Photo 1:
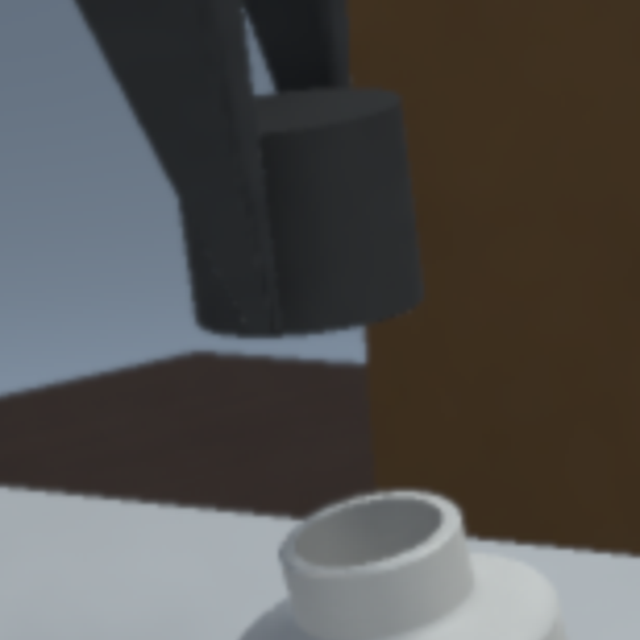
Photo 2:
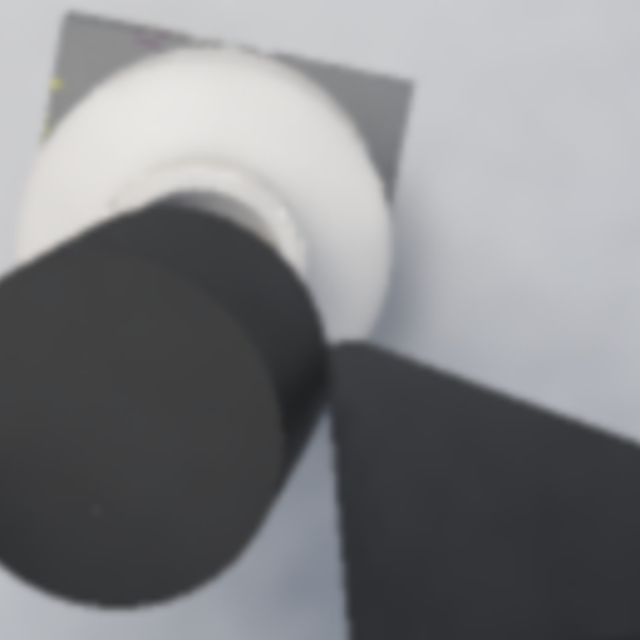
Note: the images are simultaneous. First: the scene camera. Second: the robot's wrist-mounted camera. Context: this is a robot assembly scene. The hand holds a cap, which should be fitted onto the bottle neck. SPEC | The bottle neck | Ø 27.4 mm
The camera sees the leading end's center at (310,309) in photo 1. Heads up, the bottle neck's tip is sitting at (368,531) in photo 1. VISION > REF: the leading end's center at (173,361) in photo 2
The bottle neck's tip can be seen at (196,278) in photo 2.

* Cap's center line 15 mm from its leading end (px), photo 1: (296,207)
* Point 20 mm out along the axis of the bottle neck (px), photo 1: (338,409)
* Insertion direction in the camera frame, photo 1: [0.19, 0.86, 0.47]
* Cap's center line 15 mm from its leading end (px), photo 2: (137,397)
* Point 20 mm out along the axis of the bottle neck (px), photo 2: (188,317)
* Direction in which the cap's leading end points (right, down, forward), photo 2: [0.08, -0.16, 0.98]
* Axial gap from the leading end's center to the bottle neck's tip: 36 mm
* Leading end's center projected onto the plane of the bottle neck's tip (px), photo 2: (190,285)
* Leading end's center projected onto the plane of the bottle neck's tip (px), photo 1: (364,529)
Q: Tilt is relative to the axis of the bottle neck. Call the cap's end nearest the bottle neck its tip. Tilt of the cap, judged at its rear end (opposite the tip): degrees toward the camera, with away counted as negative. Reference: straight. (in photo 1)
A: -8°
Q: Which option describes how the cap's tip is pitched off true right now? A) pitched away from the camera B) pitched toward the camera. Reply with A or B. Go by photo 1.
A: B
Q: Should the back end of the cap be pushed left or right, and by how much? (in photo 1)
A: Left, 6°
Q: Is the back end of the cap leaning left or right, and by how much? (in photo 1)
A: Right, 6°
